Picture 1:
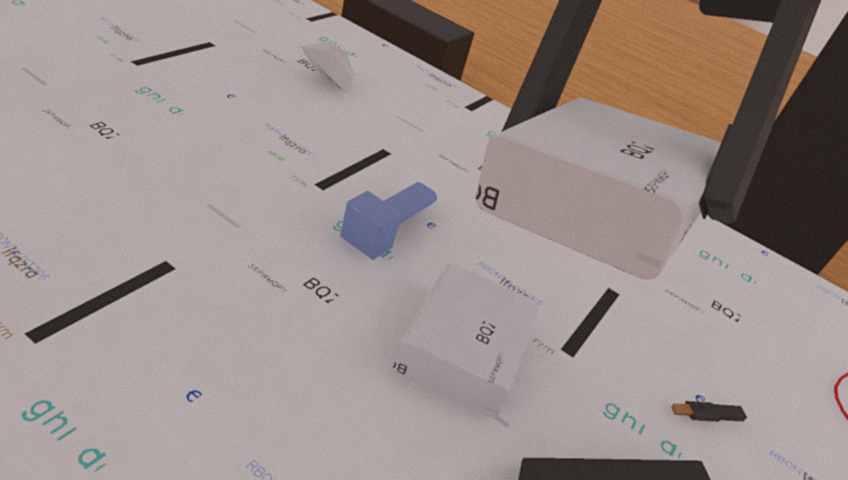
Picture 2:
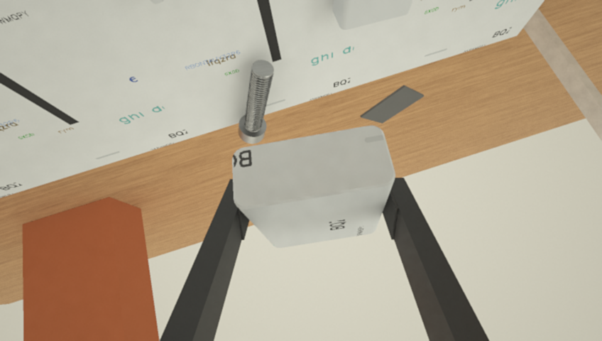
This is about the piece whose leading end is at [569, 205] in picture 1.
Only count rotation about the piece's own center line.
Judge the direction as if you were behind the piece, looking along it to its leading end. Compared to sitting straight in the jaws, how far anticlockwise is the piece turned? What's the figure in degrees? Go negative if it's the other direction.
8
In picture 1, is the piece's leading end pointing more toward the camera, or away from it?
Toward
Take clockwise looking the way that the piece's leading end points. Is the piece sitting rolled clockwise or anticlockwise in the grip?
Anticlockwise
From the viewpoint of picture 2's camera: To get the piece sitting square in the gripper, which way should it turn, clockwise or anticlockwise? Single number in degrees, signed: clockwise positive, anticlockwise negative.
8
